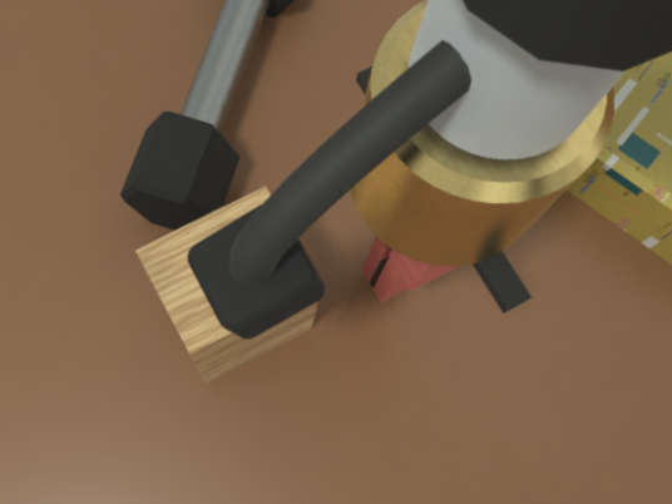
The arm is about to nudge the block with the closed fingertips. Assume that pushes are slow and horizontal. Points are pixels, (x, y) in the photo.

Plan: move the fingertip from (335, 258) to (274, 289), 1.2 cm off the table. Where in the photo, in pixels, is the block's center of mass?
(232, 293)

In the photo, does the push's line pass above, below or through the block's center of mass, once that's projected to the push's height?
Through it

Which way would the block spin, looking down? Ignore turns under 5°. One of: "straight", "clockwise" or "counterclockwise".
straight
